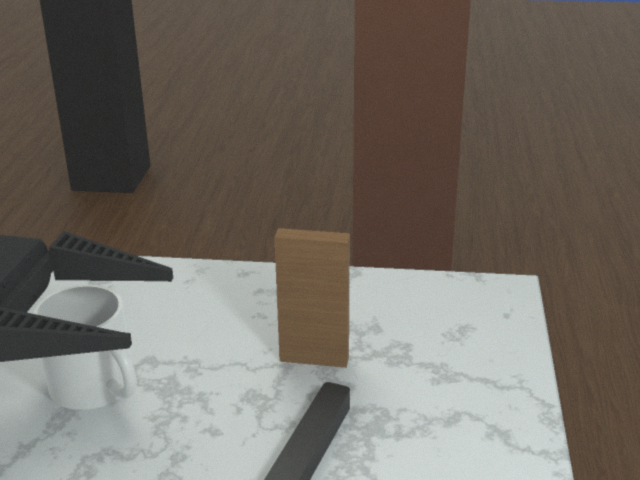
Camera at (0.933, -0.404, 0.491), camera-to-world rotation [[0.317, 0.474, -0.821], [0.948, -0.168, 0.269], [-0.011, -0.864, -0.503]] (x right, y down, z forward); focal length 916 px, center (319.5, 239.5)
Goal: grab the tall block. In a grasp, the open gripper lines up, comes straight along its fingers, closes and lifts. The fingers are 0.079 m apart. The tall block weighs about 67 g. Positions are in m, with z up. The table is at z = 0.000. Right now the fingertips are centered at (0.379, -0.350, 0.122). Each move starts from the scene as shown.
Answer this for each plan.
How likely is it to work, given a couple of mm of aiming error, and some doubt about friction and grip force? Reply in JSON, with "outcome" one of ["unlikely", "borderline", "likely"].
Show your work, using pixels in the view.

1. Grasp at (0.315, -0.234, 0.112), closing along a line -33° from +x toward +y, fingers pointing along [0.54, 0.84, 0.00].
Open fingertips: (267, 273) and (294, 224)
Their height above the table: 0.112 m
Way in: clear.
The fingers overlap it by 0.005 m from their tips.
Width at the pads: 0.015 m
Once gripped, the pads press on it head-on.
Weight: about 67 g
Center of mass: (313, 299)
The pads can hold that.
Answer: {"outcome": "likely"}

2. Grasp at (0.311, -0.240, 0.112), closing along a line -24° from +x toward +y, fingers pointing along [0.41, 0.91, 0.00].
Open fingertips: (266, 272) and (279, 222)
Their height above the table: 0.112 m
Way in: clear.
Between the pads: nothing. They close 0.002 m short of it.
Answer: {"outcome": "unlikely"}

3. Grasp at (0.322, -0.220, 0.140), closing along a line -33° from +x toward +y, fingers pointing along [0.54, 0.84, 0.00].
Open fingertips: (286, 242) and (312, 196)
Their height above the table: 0.140 m
Way in: clear.
Between the pads: nothing. They close 0.011 m to the side of it.
Answer: {"outcome": "unlikely"}
